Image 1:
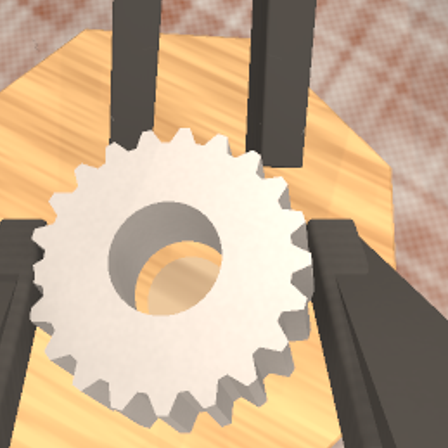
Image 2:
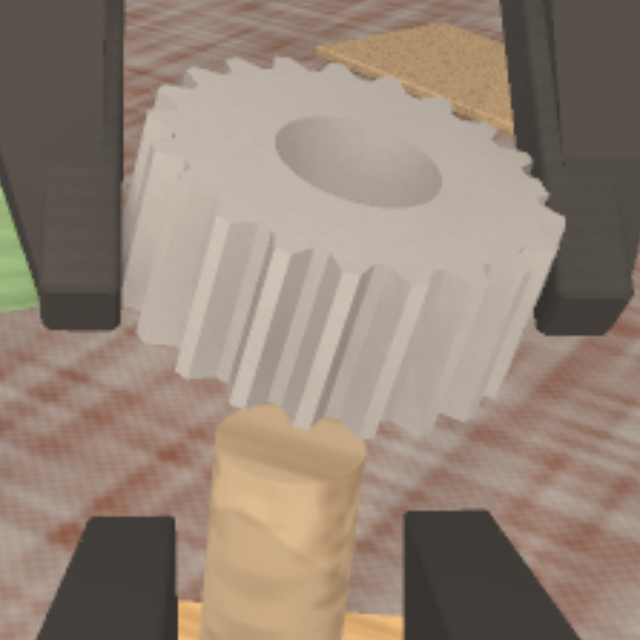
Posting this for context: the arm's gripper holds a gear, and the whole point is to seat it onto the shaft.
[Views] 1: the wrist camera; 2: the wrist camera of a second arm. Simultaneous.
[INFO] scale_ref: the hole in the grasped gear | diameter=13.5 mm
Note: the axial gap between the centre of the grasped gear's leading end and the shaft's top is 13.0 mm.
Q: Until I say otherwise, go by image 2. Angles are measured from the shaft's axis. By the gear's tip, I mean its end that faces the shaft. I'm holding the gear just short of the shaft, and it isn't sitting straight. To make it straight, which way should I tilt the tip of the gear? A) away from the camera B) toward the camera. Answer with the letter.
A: B

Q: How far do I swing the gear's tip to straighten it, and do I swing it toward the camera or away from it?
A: 7°, toward the camera

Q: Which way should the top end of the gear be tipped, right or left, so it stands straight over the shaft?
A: It should be tipped left.

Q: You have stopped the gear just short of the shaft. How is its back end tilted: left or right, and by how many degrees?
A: Right, 10°

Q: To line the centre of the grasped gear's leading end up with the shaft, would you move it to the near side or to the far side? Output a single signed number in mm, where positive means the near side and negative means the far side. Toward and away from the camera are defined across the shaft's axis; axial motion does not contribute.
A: 0

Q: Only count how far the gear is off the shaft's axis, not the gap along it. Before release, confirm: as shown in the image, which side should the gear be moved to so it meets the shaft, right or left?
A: Left

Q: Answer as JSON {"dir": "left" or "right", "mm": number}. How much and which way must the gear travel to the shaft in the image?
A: {"dir": "left", "mm": 1}
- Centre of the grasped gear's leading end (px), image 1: [184, 291]
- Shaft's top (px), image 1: [191, 301]
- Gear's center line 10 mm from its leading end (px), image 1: [170, 267]
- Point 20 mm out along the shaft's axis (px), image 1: [189, 280]
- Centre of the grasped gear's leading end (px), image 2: [312, 305]
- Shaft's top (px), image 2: [290, 442]
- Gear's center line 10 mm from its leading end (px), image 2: [345, 203]
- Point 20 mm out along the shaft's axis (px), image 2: [313, 228]
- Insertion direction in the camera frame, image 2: [-0.08, 0.90, 0.44]
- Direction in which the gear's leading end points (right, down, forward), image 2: [-0.24, 0.81, 0.54]
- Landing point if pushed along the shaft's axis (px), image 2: [298, 440]
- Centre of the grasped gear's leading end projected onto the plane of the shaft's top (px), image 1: [186, 303]
